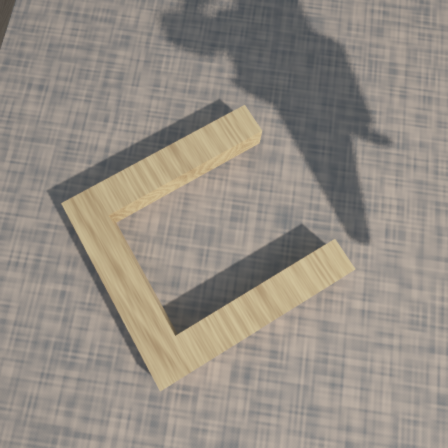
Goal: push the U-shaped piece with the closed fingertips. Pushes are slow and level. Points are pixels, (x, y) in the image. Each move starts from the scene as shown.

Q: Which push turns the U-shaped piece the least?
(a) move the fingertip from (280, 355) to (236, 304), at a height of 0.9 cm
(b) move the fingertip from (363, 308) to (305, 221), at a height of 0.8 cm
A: (a)

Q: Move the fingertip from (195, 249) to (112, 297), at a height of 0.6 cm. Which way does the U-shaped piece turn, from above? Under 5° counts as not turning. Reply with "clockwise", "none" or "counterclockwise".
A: none

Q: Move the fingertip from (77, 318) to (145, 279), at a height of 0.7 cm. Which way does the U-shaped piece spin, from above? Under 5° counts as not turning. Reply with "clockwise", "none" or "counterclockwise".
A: none

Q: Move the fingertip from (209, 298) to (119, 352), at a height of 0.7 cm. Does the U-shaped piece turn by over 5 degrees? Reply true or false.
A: true

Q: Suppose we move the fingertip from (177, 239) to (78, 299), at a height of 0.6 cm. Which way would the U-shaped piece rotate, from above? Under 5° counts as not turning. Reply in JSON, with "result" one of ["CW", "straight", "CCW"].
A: {"result": "CCW"}

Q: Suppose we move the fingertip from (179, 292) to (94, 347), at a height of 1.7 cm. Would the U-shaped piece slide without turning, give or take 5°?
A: No

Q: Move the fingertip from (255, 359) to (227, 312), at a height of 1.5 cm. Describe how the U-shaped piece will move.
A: It slides along with almost no turn.

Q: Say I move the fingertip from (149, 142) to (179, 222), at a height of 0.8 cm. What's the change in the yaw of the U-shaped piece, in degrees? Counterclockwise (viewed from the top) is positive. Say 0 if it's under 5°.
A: 0

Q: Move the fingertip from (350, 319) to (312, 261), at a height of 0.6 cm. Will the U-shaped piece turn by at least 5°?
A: Yes.
